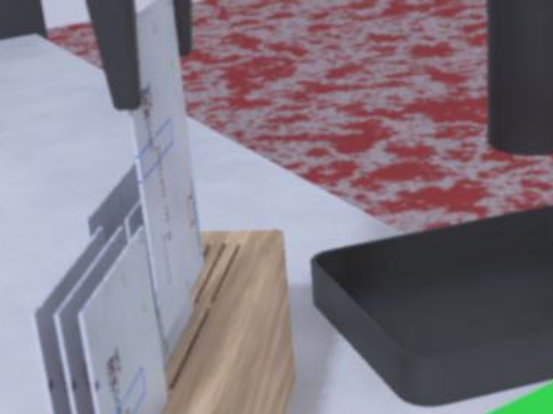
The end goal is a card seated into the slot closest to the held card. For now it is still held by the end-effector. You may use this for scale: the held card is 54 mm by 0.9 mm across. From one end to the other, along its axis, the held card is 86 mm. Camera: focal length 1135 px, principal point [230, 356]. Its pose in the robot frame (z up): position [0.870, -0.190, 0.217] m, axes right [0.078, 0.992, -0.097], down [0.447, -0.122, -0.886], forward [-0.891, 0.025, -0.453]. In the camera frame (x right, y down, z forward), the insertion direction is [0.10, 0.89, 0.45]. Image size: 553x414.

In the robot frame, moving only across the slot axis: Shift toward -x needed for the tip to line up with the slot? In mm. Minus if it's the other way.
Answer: -0.1
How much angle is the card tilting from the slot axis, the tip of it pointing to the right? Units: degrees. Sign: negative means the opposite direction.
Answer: 0
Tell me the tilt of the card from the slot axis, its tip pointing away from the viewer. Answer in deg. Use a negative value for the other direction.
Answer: 0
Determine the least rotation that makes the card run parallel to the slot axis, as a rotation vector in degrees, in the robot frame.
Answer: [0, 0, 0]
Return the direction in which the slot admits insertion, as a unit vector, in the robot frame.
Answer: [0.00, 0.00, -1.00]
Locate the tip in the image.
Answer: [184, 300]
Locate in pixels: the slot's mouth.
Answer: [190, 345]
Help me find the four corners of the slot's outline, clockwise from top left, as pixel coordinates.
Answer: [205, 309], [209, 309], [172, 386], [168, 386]
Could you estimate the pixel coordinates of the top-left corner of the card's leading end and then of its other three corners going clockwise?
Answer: [200, 266], [203, 266], [166, 338], [162, 338]
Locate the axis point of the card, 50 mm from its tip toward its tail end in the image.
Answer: [163, 139]
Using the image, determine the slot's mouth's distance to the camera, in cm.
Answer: 34.9 cm
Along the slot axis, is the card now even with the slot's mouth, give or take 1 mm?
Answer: no
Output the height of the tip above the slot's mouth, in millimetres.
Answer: 15.3 mm
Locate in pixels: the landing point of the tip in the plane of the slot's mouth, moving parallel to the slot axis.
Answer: [190, 345]
